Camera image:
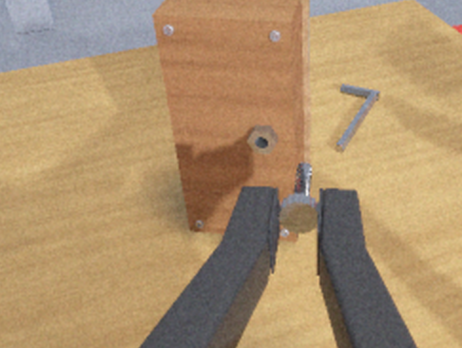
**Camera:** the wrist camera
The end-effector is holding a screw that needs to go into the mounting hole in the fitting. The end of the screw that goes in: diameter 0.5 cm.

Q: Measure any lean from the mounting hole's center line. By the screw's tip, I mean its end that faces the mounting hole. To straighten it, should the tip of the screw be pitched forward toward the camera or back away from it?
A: The tip should be pitched forward toward the camera.
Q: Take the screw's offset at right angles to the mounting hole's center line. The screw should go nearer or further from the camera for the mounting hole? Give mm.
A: Further, 26 mm.
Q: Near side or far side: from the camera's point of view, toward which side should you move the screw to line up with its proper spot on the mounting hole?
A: Far side
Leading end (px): (304, 168)
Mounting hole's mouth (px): (261, 142)
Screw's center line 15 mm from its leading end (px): (301, 196)
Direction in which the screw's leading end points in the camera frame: [0.07, -0.57, 0.82]
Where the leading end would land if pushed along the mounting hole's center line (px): (321, 104)
